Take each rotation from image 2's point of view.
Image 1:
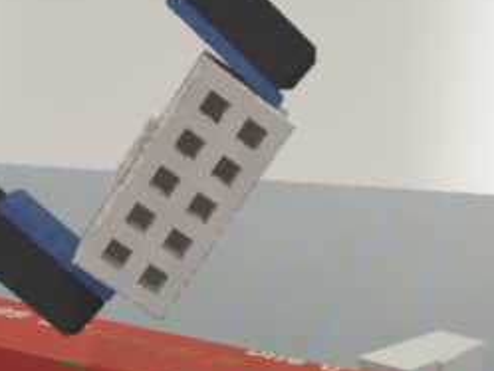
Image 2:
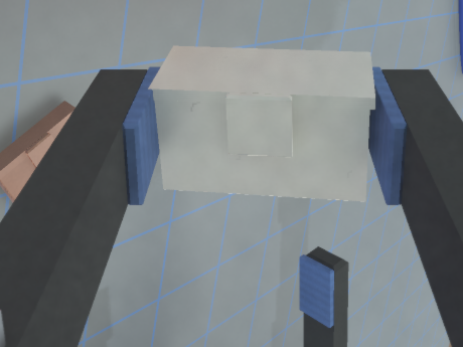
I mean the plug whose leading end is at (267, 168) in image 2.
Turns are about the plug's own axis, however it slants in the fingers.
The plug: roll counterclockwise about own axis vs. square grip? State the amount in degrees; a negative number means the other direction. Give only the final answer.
-6.7
